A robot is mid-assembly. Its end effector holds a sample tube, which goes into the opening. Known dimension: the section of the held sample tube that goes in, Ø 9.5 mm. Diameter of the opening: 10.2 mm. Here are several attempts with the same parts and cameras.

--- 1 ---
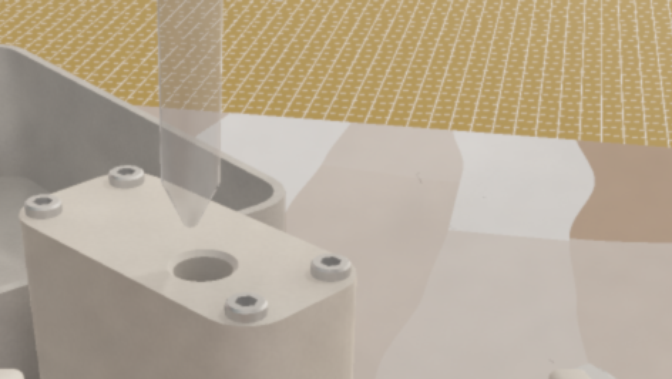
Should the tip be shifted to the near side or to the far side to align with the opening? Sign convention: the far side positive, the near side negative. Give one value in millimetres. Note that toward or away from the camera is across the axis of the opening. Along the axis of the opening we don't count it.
-1
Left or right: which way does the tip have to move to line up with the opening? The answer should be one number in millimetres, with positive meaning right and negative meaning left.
2
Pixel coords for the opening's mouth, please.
(202, 265)
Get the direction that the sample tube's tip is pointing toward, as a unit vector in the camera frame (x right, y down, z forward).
[-0.06, 0.71, 0.70]

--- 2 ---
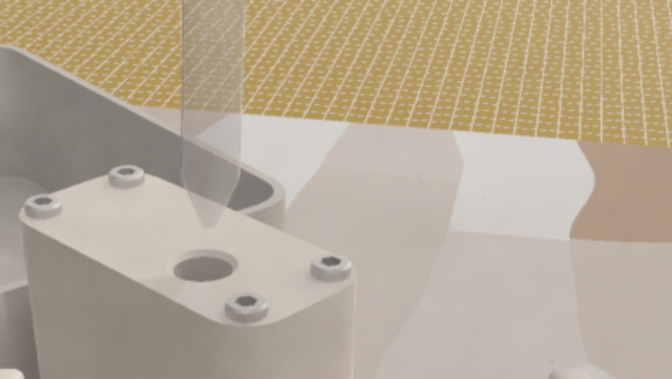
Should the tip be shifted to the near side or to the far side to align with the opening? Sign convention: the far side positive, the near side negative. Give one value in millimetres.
1
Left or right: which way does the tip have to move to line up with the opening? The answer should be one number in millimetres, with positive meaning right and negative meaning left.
-1
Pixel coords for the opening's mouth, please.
(202, 265)
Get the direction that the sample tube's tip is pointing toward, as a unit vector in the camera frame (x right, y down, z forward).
[-0.06, 0.83, 0.55]

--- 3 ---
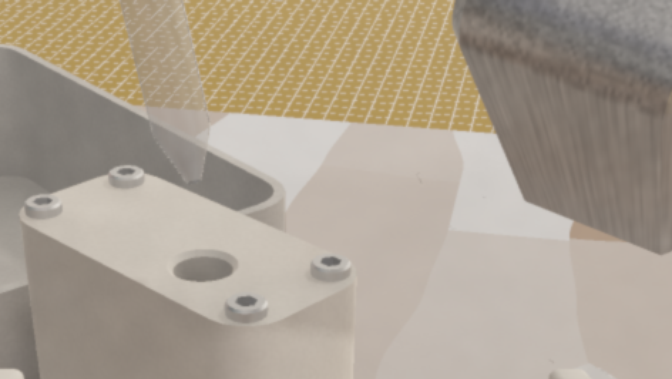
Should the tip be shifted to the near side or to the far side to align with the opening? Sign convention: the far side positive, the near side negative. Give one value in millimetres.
-1
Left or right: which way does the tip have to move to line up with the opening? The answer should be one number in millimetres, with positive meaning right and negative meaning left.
1
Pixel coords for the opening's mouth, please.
(202, 265)
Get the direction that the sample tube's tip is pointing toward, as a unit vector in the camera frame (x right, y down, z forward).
[0.19, 0.89, 0.41]

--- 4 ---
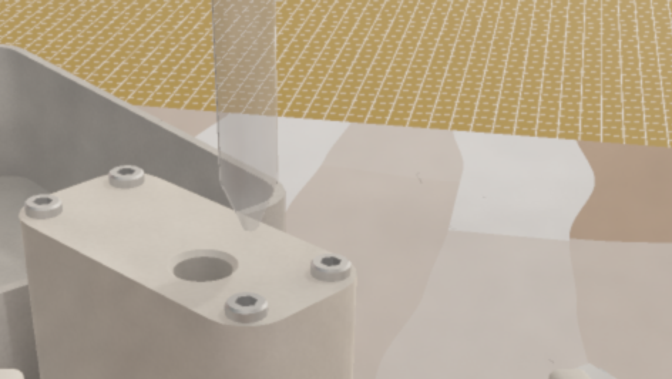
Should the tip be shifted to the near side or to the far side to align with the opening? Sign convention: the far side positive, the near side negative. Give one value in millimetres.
1
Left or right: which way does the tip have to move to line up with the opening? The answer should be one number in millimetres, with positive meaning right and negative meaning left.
-8
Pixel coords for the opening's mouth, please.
(202, 265)
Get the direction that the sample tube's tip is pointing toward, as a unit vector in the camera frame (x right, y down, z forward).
[0.01, 0.82, 0.58]

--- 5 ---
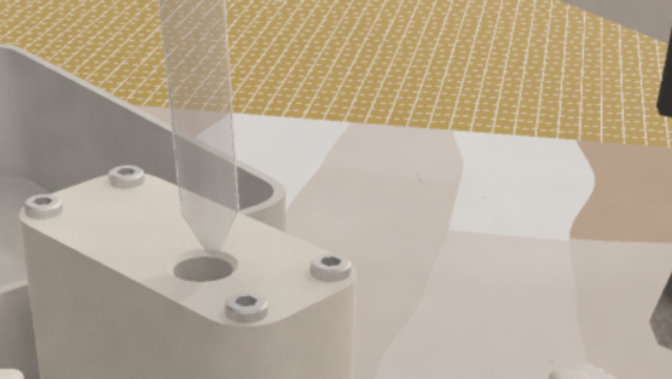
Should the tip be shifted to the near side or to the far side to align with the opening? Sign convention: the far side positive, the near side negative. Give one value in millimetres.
1
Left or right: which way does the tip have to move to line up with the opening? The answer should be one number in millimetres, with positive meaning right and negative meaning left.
-2
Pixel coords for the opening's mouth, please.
(202, 265)
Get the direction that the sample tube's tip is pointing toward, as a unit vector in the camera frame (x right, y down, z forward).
[0.03, 0.72, 0.69]

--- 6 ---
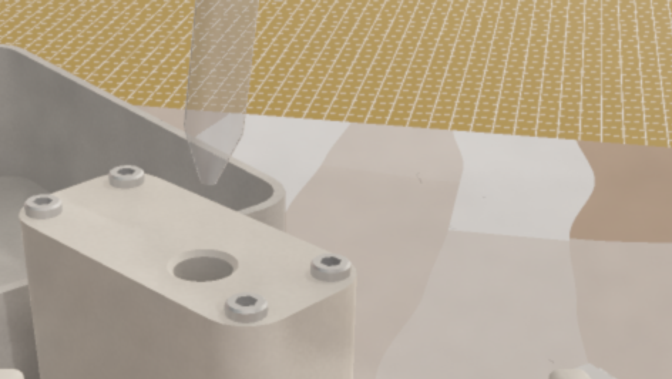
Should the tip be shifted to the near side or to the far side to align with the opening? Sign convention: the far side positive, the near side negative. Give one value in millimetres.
2
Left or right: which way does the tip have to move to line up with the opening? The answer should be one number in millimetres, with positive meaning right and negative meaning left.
-1
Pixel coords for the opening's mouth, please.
(202, 265)
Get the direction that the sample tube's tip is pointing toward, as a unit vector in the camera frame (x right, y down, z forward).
[-0.13, 0.89, 0.43]

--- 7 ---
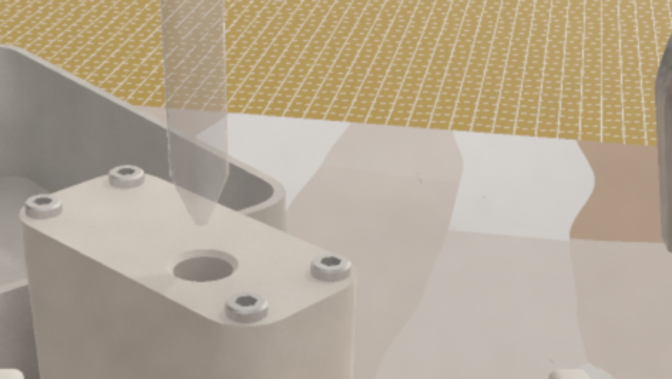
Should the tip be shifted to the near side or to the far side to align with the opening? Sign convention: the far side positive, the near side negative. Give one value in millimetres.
0
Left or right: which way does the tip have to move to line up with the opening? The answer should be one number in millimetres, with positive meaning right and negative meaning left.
0
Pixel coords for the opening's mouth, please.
(202, 265)
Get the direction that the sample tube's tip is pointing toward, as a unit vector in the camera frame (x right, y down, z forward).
[0.00, 0.83, 0.55]

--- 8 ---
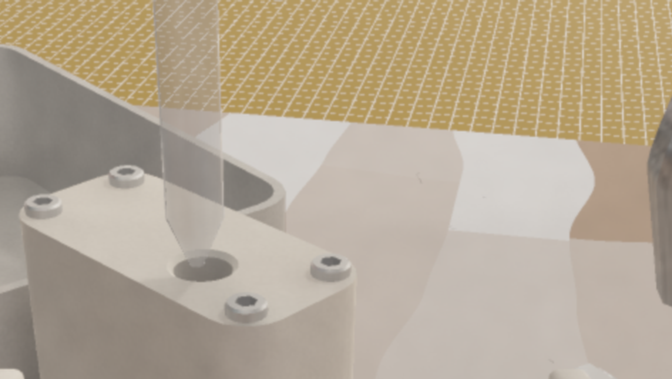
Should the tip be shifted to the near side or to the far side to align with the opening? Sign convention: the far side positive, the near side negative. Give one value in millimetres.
4
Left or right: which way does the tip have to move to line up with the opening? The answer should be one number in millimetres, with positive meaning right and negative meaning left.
1
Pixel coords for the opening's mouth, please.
(202, 265)
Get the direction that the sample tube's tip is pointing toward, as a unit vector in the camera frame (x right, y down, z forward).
[0.00, 0.83, 0.55]
